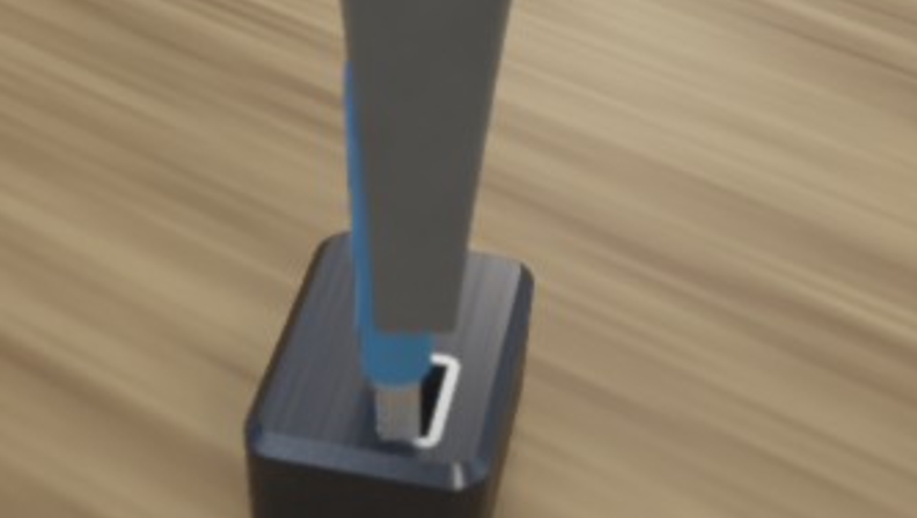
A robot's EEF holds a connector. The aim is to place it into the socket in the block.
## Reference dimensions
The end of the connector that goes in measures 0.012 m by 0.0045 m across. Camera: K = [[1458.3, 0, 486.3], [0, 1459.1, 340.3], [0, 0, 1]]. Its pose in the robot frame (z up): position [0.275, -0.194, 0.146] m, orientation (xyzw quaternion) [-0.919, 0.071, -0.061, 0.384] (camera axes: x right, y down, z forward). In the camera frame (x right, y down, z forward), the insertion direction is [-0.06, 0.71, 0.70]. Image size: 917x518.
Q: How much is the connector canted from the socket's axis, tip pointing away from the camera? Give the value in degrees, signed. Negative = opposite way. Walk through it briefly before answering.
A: If it were straight, the connector would be seen about 43° from end-on
It's seen about 36° from end-on
Its upper end leans 43 - 36 = 7° toward the camera, so its tip points away from the camera
So: 7
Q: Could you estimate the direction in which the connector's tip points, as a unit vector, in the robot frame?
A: [0.05, 0.13, -0.99]
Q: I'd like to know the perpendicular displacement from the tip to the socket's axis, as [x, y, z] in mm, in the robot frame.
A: [3.0, 0.5, 0.0]
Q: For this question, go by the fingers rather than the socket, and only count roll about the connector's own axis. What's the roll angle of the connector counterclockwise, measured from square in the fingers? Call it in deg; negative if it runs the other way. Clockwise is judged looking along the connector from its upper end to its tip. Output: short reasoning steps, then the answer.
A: Across its tip, its midline runs from (375, 399) to (413, 395)
Square in the fingers, that would run from (374, 397) to (413, 397)
So it's rolled about 6° counterclockwise
So: 6
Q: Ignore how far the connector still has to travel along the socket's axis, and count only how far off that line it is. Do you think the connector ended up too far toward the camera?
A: Yes
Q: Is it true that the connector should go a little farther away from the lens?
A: Yes
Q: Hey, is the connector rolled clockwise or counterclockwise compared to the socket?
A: Counterclockwise
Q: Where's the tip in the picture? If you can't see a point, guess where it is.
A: (394, 397)
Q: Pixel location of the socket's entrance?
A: (419, 397)
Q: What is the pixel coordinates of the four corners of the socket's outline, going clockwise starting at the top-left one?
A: (410, 357), (449, 364), (428, 439), (386, 432)
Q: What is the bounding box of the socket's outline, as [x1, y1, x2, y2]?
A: [386, 357, 449, 439]
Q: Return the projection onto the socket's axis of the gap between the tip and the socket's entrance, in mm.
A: 0.9 mm
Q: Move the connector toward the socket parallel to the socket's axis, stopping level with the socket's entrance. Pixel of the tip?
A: (394, 402)
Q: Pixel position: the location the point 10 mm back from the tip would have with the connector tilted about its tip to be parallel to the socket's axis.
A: (395, 335)
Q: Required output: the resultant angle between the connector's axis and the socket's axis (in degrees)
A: 8°
